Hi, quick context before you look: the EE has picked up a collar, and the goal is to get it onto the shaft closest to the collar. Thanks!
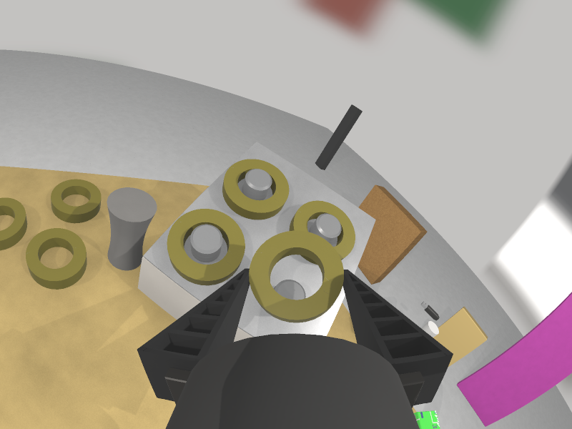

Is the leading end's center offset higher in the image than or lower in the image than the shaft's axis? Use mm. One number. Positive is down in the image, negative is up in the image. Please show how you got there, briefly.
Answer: Leading end at (296, 278), shaft at (290, 294)
Gap along the axis ≈ 16.2 mm
Pushed straight on, it lands at (289, 285)
Its miss has a component of 9.2 px up in the image
Scale that way ≈ 1.28 px/mm
Offset = 9.2 / 1.28 = 7.2 mm
=> -7.2
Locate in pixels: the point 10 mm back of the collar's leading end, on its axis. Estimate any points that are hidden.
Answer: (296, 274)
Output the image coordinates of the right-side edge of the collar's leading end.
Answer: (340, 277)
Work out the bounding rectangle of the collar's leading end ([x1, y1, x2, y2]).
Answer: [252, 238, 340, 322]
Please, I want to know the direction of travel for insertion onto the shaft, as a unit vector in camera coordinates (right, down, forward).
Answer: [-0.30, 0.51, 0.80]
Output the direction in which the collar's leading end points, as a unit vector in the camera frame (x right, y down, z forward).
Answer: [0.02, 0.52, 0.85]
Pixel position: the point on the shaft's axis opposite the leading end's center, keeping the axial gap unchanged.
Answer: (298, 288)
